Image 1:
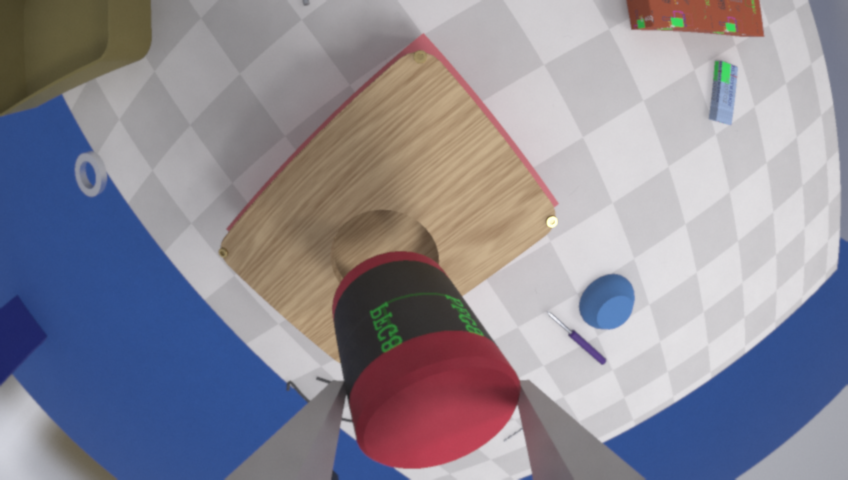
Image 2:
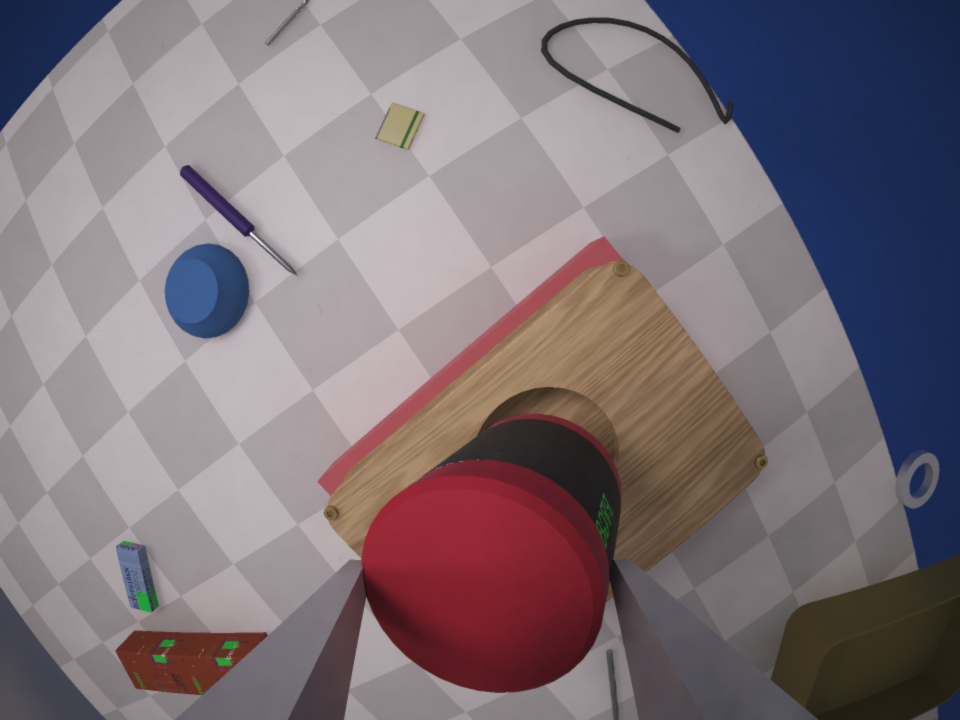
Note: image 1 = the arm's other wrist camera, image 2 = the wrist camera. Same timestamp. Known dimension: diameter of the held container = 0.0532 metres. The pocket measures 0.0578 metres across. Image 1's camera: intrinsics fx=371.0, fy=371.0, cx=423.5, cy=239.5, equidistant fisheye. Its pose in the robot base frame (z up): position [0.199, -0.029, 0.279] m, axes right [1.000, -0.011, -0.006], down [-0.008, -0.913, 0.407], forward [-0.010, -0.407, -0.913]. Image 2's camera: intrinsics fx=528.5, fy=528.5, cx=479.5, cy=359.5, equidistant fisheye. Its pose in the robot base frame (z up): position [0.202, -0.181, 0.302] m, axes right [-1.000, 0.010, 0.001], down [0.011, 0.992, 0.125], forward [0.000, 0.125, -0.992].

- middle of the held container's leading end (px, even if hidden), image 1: (392, 303)
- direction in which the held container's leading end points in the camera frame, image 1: [-0.30, -0.41, 0.86]
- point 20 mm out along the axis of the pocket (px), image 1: (379, 281)
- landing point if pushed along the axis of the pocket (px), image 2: (527, 458)
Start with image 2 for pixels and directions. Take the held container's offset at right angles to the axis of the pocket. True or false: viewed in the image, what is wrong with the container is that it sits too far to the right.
False
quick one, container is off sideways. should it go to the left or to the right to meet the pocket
to the right
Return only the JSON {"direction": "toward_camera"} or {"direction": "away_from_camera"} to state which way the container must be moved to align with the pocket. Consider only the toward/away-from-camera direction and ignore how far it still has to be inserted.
{"direction": "away_from_camera"}
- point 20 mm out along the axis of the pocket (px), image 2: (553, 477)
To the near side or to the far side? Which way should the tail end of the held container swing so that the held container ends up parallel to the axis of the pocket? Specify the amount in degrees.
8° to the far side
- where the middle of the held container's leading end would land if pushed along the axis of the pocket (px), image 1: (398, 263)
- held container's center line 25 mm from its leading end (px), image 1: (407, 339)
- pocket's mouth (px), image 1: (384, 261)
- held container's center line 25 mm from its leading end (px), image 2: (520, 524)
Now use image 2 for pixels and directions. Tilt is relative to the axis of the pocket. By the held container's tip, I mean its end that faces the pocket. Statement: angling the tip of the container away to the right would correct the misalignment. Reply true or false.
false
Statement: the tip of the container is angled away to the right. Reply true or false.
true
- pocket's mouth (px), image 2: (546, 460)
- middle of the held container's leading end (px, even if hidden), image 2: (538, 494)
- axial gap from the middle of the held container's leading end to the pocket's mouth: 37.8 mm
